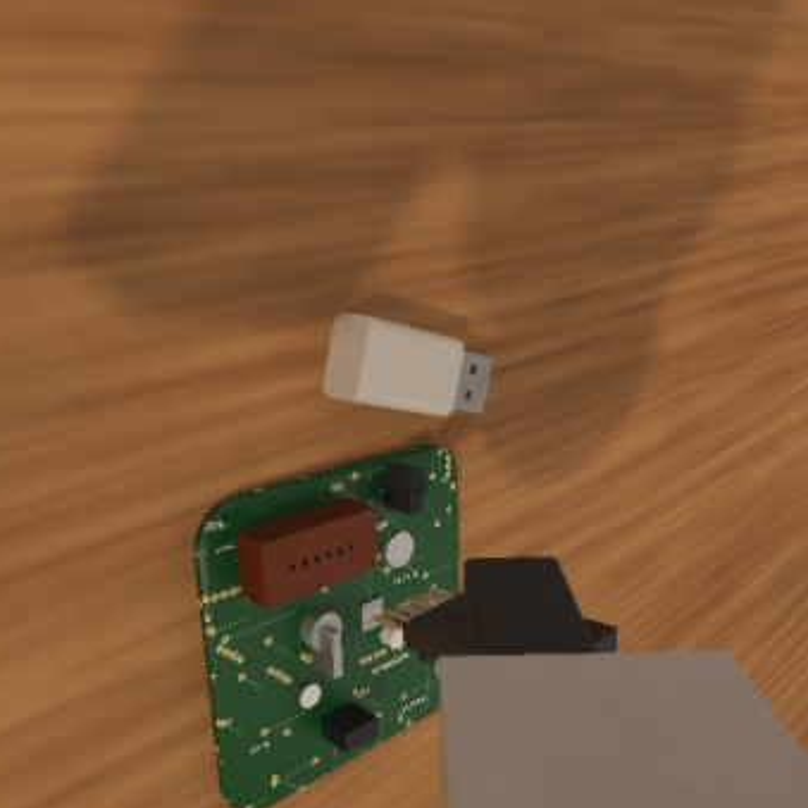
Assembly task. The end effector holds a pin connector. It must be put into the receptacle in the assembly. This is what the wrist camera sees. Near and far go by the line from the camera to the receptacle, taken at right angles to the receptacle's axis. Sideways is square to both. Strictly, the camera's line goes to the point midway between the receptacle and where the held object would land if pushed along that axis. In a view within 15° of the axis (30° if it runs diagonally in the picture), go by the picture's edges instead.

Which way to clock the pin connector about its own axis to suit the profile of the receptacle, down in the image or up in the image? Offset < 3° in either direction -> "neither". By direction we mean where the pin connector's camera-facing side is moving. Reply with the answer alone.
neither

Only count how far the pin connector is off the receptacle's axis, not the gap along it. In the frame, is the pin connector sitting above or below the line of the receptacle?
Below

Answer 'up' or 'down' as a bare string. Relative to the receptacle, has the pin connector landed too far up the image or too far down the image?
down

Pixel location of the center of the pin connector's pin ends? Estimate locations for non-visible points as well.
[404, 603]

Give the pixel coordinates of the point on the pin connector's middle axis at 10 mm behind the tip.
[452, 619]

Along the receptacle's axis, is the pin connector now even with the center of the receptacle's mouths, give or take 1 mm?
no

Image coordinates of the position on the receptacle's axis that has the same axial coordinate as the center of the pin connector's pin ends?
[406, 594]
